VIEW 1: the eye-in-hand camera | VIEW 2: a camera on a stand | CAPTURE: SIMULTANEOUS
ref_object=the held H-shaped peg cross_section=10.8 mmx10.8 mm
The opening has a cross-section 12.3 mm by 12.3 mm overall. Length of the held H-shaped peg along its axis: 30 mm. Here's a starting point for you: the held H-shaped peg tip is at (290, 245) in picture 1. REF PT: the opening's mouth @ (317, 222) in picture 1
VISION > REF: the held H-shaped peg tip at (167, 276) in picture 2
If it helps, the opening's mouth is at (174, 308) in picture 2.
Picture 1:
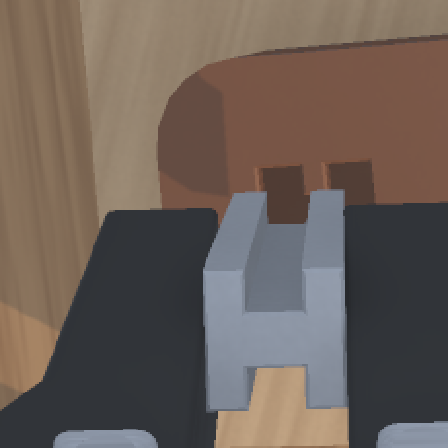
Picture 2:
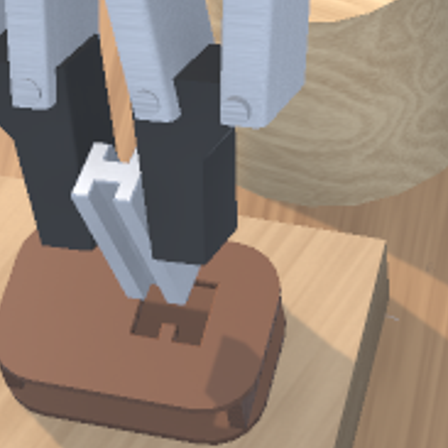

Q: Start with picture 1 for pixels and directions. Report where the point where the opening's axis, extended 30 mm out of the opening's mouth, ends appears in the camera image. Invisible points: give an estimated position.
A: (237, 290)
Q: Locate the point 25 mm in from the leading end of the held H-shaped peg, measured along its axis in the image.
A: (278, 321)
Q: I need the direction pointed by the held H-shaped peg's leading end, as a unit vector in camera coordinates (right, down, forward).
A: [0.01, -0.02, 1.00]
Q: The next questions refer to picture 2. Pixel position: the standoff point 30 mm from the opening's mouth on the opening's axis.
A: (153, 219)
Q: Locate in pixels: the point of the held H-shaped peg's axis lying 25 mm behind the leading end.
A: (121, 189)
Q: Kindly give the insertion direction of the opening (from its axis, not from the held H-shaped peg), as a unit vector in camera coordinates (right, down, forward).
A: [0.04, 0.51, 0.86]
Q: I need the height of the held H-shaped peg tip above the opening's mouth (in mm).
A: 11.5 mm
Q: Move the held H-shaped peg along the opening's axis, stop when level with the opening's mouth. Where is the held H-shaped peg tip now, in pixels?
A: (175, 308)
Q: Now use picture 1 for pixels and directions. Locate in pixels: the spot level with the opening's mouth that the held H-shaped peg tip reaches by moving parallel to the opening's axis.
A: (316, 222)
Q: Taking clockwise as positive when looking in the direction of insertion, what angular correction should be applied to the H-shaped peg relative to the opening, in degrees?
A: -4°
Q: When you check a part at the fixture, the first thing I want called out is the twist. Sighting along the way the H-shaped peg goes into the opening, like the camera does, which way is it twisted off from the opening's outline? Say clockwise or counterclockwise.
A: clockwise
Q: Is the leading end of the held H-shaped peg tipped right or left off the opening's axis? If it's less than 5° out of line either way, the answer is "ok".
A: Left
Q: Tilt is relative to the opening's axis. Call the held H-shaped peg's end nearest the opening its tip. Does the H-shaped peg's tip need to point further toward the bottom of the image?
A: Yes
